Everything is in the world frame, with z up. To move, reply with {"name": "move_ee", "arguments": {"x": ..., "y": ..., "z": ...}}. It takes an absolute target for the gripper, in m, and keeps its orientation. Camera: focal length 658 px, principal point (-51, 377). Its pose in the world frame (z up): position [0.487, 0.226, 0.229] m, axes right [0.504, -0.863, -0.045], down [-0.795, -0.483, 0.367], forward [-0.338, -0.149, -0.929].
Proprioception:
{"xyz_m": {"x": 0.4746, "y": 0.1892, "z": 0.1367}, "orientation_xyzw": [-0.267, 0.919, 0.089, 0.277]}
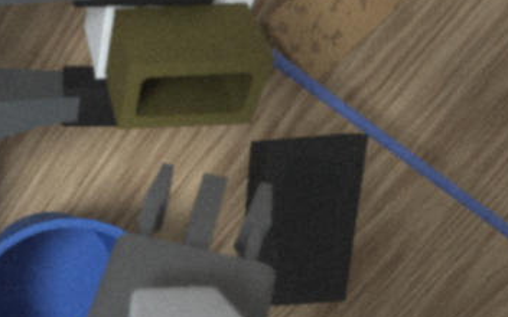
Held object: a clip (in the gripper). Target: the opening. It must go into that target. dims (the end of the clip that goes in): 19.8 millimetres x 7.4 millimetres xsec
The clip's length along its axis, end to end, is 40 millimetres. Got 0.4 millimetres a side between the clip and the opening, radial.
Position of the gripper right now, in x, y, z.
{"x": 0.4746, "y": 0.1892, "z": 0.1367}
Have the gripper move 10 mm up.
{"name": "move_ee", "arguments": {"x": 0.4746, "y": 0.1892, "z": 0.1467}}
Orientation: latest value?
[-0.267, 0.919, 0.089, 0.277]
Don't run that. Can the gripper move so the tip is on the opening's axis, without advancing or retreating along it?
{"name": "move_ee", "arguments": {"x": 0.4771, "y": 0.1890, "z": 0.1380}}
